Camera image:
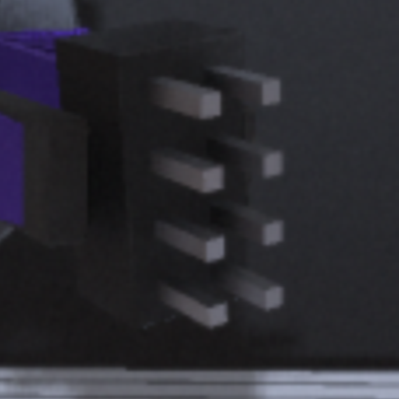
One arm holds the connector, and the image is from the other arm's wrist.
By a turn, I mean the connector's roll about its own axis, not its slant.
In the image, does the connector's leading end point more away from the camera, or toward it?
Toward
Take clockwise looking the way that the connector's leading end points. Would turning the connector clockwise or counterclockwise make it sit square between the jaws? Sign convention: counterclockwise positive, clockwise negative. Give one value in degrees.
7
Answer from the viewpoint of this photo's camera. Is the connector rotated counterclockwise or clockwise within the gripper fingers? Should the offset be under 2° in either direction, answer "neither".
Counterclockwise
